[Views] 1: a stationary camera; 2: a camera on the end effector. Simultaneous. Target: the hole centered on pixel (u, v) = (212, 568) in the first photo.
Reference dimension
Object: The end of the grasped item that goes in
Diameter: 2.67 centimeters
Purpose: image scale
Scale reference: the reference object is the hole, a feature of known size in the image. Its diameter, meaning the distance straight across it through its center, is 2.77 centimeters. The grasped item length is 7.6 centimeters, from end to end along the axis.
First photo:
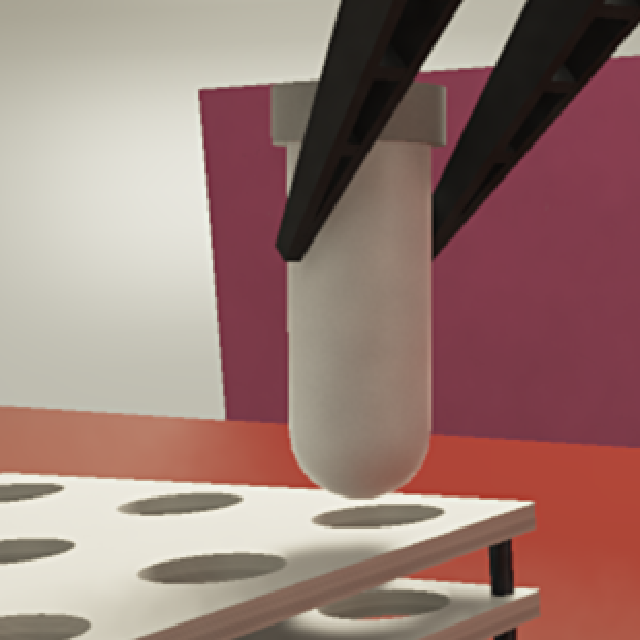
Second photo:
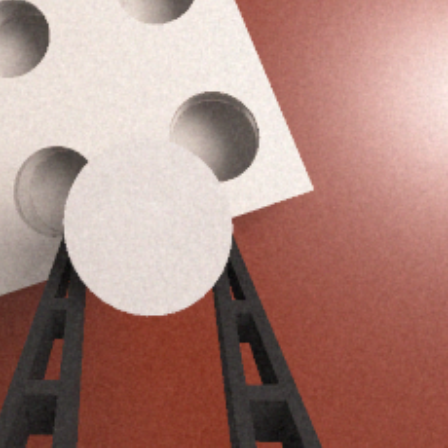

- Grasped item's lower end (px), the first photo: (360, 498)
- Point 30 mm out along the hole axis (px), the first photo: (198, 406)
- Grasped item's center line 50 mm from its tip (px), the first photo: (359, 231)
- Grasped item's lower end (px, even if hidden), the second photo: (146, 216)
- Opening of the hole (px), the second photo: (55, 190)
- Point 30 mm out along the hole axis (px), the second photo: (32, 190)
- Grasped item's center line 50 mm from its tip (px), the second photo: (146, 220)
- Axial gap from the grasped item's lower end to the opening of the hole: 9.1 mm
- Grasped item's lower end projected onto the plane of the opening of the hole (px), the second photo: (149, 215)
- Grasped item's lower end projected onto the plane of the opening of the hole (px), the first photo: (364, 545)
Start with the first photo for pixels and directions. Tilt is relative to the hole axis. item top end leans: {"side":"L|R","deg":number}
{"side":"R","deg":4}
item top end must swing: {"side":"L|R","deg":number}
{"side":"L","deg":4}
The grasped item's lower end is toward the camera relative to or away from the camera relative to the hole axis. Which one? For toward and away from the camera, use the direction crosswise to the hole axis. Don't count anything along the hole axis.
Away
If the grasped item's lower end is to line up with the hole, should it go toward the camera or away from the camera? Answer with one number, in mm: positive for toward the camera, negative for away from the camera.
10.3
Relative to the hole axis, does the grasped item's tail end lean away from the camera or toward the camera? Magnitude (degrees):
Away, 3°
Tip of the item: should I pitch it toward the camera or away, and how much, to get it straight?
Away, 3°
